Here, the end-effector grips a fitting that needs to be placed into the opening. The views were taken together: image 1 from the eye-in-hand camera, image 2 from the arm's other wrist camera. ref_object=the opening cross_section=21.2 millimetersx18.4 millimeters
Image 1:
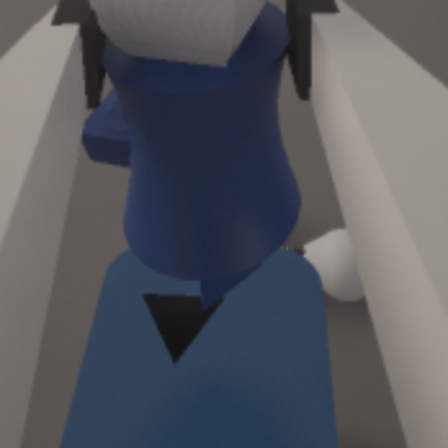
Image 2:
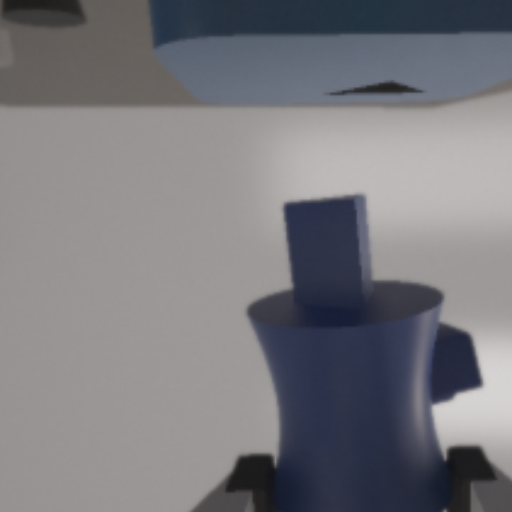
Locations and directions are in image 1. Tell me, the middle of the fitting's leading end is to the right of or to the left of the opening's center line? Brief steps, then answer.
Tip at (219, 275), opening at (180, 317)
Gap along the axis ≈ 19.2 mm
Pushed straight in, it lands at (221, 342)
Its miss has a component of 39.6 px right
Scale that way ≈ 4.25 px/mm
Offset = 39.6 / 4.25 = 9.3 mm
Answer: right
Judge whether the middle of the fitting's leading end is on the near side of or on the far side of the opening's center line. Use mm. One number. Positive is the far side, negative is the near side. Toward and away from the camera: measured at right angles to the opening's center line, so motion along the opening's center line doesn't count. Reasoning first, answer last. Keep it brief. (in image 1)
Image 1: tip at (219, 275), opening at (180, 317)
Image 2: tip at (334, 198), opening at (380, 89)
Let g be the gap along the axis, d the offset away from image 1's camera, and s the offset to the right in image 1
s ≈ 9.3 mm
In image 1 it looks 7.1 mm out along the axis: 0.66 g + 0.75 d - 0.03 s = 7.1
In image 2 it looks 18.3 mm out along the axis: 0.99 g + 0.11 d = 18.3
Solving: g = 19.3 mm, d = -7.1 mm
Answer: -7.1
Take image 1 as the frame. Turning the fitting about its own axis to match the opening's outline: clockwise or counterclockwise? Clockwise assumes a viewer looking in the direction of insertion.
counterclockwise
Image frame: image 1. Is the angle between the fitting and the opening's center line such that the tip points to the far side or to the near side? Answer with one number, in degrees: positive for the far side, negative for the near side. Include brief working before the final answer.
If it were straight, the fitting would be seen about 44° from end-on
It's seen about 45° from end-on
Its rear end leans 45 - 44 = 1° to the far side, so its tip points to the near side
Answer: -1
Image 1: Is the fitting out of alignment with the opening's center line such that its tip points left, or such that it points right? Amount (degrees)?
3° right
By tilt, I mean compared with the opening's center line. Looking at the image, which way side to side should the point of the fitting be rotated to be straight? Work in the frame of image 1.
Left
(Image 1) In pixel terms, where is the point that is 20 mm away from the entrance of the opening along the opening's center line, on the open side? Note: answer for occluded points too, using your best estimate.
(177, 249)
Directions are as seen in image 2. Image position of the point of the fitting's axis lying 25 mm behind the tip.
(346, 328)
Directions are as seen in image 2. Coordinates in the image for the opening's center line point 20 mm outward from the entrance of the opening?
(383, 199)
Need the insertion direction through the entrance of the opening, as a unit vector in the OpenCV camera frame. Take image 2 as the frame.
[-0.03, -0.96, -0.26]
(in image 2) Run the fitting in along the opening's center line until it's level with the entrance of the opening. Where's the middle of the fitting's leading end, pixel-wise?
(329, 86)
